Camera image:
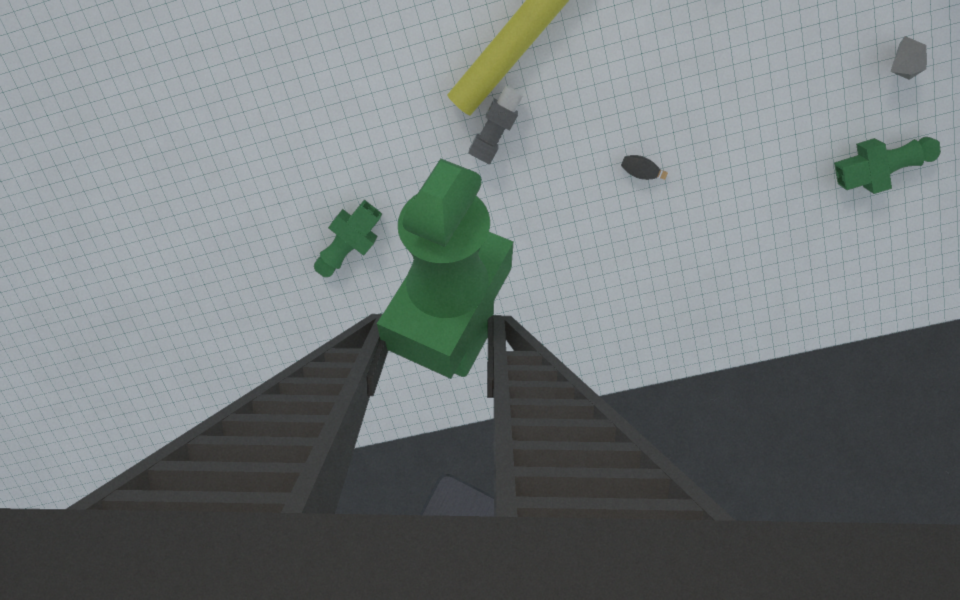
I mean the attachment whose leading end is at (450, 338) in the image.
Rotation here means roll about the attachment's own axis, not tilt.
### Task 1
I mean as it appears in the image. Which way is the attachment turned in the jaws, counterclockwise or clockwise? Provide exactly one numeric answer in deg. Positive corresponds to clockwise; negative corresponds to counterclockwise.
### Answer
25
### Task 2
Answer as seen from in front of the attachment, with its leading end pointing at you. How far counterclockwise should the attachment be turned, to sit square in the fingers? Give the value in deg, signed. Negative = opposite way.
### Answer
-25
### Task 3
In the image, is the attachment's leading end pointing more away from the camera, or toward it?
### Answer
away
